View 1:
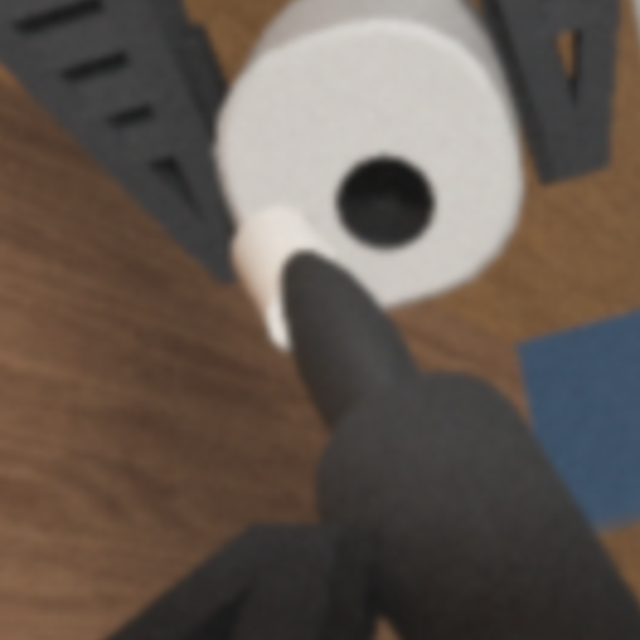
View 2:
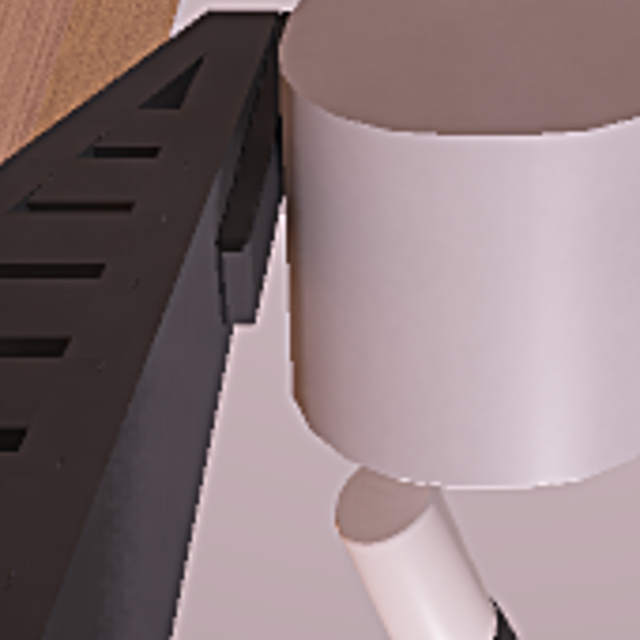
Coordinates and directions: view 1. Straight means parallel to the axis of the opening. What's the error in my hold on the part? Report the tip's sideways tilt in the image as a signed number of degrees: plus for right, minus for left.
-19°
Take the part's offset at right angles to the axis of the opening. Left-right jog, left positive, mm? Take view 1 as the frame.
-6 mm
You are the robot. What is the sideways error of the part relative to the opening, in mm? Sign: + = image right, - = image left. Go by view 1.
-6 mm
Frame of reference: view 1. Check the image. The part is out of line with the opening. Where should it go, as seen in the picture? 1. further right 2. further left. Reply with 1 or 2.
1
